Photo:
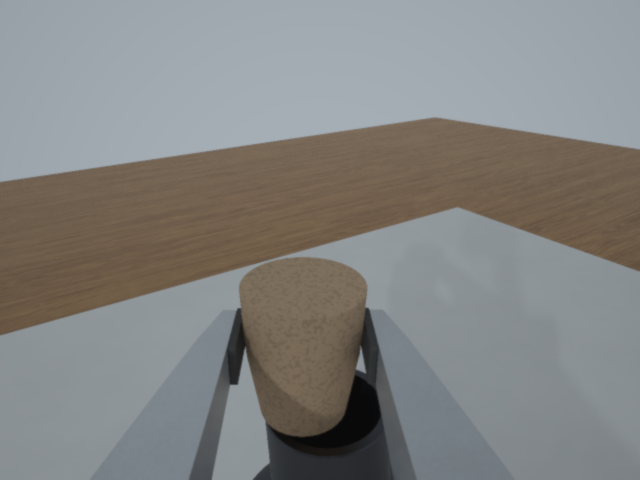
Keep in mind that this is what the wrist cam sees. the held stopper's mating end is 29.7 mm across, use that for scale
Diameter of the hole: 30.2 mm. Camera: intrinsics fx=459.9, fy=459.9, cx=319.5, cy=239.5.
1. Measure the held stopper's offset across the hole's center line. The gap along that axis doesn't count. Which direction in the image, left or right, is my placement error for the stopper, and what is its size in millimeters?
Left, 7 mm
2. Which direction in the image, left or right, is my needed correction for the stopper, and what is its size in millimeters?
Right, 7 mm
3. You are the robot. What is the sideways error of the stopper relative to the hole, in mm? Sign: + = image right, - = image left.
-7 mm
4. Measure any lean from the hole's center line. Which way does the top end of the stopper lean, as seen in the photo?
Right
